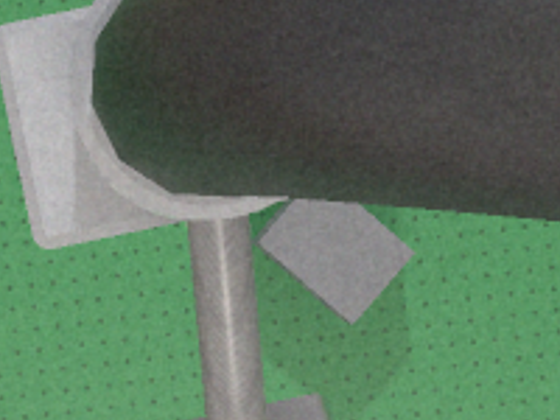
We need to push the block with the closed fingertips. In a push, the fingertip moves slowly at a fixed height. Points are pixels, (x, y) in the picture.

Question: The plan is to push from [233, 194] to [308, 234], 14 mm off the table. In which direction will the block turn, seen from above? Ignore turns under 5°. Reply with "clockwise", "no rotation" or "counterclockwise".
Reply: no rotation
